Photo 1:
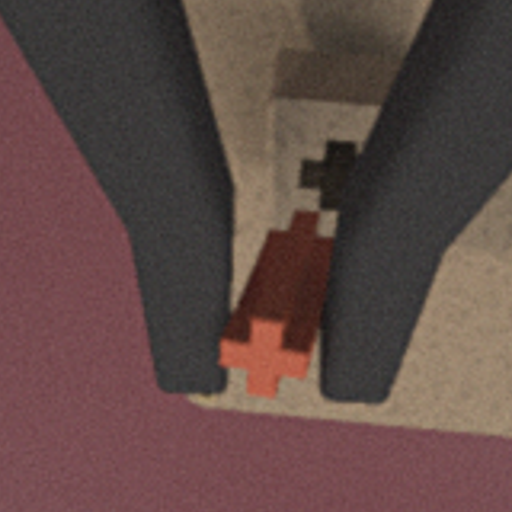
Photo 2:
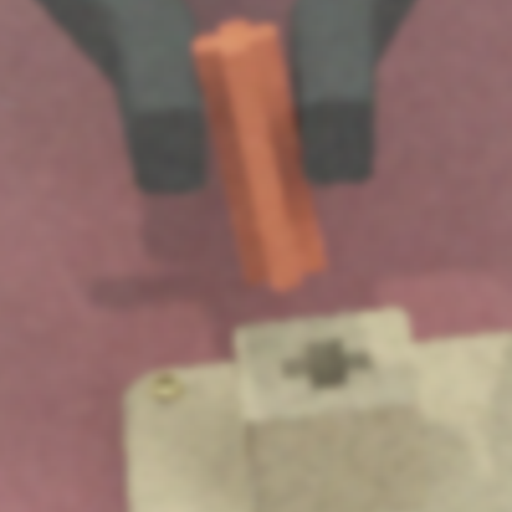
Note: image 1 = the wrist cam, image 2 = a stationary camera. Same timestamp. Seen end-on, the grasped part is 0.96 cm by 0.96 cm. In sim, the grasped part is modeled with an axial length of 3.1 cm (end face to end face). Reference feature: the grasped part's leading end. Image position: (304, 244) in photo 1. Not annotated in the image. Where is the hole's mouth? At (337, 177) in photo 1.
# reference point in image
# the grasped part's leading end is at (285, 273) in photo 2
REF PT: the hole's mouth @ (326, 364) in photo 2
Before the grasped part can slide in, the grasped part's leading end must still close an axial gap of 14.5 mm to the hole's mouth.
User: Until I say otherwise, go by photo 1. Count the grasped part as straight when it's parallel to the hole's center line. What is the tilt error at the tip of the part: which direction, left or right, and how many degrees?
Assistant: Right, 6°

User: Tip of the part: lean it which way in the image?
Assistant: Left

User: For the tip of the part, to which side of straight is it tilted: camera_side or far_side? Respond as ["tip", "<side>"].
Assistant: ["tip", "far_side"]
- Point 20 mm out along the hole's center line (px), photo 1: (334, 259)
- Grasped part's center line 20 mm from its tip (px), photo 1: (279, 314)
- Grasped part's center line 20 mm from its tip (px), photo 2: (252, 118)
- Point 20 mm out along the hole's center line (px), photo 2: (314, 221)
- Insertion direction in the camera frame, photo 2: [0.06, 0.91, 0.41]
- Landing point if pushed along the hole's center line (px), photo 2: (295, 376)
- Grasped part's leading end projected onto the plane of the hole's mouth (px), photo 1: (309, 186)

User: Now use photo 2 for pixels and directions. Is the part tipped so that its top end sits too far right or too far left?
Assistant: left
